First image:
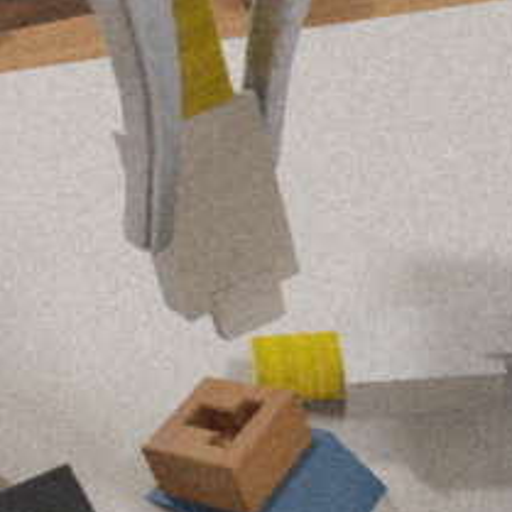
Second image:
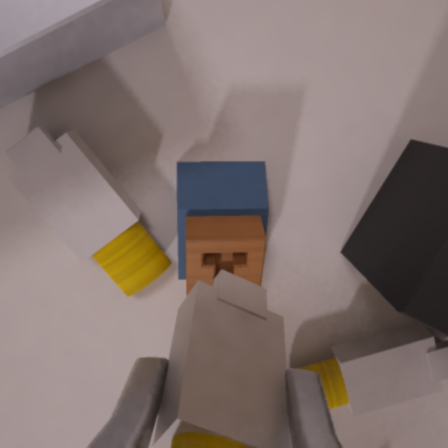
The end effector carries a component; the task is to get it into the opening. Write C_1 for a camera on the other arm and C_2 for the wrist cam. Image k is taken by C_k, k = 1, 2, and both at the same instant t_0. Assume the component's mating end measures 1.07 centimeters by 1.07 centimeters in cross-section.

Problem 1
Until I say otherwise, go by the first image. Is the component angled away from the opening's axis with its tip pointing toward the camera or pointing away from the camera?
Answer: toward
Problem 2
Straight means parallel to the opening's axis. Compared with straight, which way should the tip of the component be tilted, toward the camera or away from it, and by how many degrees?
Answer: Away from the camera, 7°
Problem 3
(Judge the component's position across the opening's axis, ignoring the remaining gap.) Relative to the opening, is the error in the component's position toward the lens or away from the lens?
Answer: Toward the lens
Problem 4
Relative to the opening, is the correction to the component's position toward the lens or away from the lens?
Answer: Away from the lens
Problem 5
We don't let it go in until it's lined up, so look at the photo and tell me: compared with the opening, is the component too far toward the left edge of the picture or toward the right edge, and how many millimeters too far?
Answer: Toward the right edge, 9.4 mm
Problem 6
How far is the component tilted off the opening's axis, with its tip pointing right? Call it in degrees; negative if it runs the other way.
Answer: -5
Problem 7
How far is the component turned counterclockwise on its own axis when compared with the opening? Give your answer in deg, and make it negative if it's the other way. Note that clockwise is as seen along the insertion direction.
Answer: -26
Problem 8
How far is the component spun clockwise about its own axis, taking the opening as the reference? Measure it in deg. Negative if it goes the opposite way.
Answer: +26
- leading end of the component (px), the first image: [241, 320]
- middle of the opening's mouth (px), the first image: [217, 418]
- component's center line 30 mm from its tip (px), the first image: [190, 137]
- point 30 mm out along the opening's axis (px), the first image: [158, 275]
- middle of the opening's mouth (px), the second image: [225, 271]
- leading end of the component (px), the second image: [231, 293]
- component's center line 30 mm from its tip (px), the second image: [222, 429]
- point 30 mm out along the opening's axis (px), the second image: [237, 364]
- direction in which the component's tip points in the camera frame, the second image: [0.08, -0.57, 0.81]
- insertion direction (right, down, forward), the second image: [-0.06, -0.55, 0.83]
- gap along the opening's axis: 22.0 mm
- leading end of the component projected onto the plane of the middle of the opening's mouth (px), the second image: [223, 232]
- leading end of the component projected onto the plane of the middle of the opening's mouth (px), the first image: [281, 427]
